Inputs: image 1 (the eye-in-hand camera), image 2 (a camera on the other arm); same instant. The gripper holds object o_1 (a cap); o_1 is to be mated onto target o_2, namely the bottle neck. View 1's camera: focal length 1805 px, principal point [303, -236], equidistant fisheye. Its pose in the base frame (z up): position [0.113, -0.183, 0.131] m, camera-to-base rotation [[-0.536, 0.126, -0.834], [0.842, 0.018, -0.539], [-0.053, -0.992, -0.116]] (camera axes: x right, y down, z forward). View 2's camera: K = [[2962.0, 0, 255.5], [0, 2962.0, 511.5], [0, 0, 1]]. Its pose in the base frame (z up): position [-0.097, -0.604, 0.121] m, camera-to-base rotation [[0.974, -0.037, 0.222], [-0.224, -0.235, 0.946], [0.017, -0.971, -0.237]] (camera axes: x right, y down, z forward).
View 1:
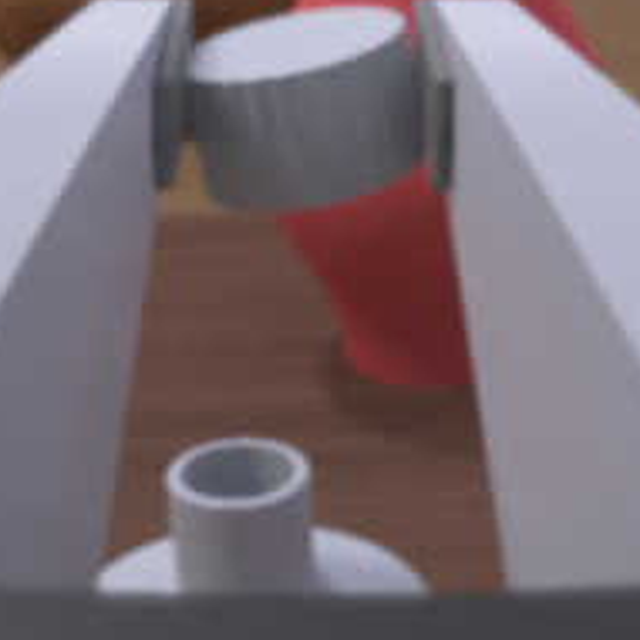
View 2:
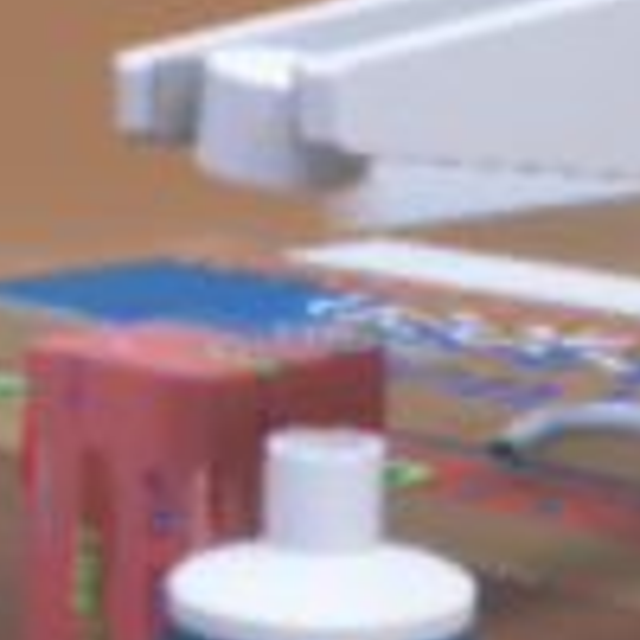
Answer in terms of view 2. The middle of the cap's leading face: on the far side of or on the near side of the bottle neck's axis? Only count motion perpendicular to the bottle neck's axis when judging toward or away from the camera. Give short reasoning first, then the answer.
View 2: lower end at [281, 168], bottle neck at [325, 442]
View 1: lower end at [318, 168], bottle neck at [237, 471]
Let g be the gap along the axis, d the offset away from view 2's camera, and s the offset to the right in view 2
s ≈ -5.8 mm
In view 2 it looks 32.0 mm out along the axis: 0.98 g + 0.21 d = 32.0
In view 1 it looks 9.1 mm across the axis (right is positive): 0.64 d - 0.77 s = 9.1
Solving: g = 31.1 mm, d = 7.2 mm
Final answer: far side
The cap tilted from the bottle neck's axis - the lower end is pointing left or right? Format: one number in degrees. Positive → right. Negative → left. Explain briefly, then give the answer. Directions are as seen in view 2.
Lower end at [281, 168]
10 mm back along its center line: [292, 84]
If it were straight, that would be at [283, 82]
The difference has a component of 8.9 px right
At about 8.59 px/mm, that's 8.9 / 8.59 = 1.0 mm
Its upper end leans asin(1.0 / 10) = 6° that way, so its lower end points left
Final answer: -6
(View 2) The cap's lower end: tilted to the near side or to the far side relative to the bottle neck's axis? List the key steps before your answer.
If it were straight, the cap would be seen about 83° from end-on
It's seen about 77° from end-on
Its upper end leans 83 - 77 = 6° to the near side, so its lower end points to the far side
Final answer: far side
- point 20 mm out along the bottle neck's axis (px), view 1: [223, 282]
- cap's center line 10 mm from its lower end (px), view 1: [294, 62]
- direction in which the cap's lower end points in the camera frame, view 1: [0.20, 0.97, 0.10]
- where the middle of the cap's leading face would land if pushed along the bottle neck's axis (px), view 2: [276, 428]
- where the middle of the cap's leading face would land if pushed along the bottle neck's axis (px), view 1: [334, 473]
